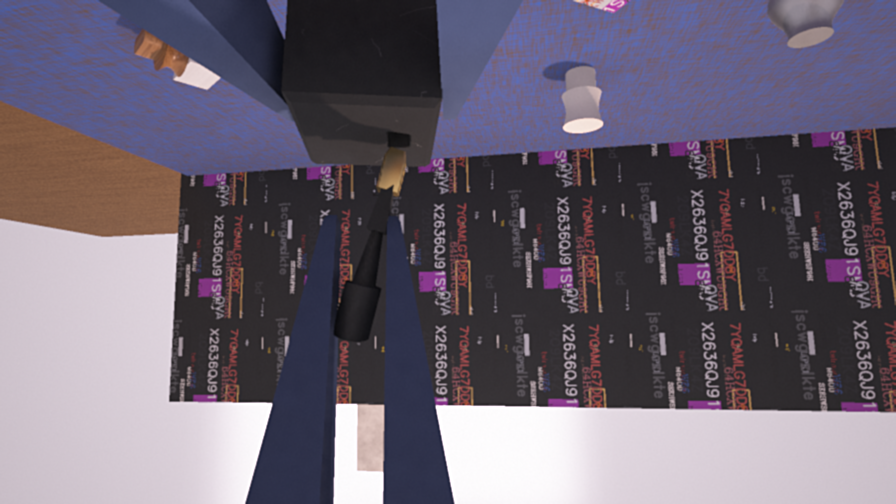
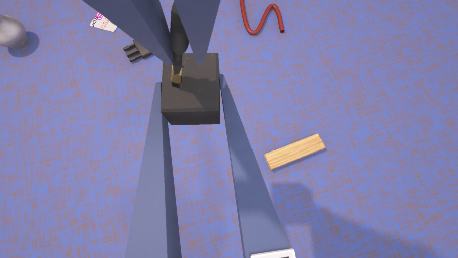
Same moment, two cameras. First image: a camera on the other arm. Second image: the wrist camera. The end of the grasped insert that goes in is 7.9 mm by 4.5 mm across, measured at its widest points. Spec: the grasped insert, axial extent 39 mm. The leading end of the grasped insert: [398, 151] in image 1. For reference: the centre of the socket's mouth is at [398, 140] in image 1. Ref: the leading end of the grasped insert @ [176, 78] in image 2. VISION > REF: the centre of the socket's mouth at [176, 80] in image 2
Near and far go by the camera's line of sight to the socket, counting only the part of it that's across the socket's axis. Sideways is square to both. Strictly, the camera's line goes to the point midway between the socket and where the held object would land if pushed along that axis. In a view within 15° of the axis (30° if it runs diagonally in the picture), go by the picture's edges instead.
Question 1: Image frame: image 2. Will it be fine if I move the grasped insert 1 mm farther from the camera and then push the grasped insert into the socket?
Not yet. Tilt the grasped insert's back end 16° left and 4° closer to the camera, pivoting on its tip. Then make that move, and slide it straight in.
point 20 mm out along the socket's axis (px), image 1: [397, 232]
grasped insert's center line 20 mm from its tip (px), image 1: [374, 244]
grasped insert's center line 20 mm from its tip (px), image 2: [178, 50]
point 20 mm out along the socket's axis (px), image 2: [167, 59]
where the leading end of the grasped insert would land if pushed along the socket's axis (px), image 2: [177, 81]
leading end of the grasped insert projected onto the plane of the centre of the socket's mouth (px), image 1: [398, 139]
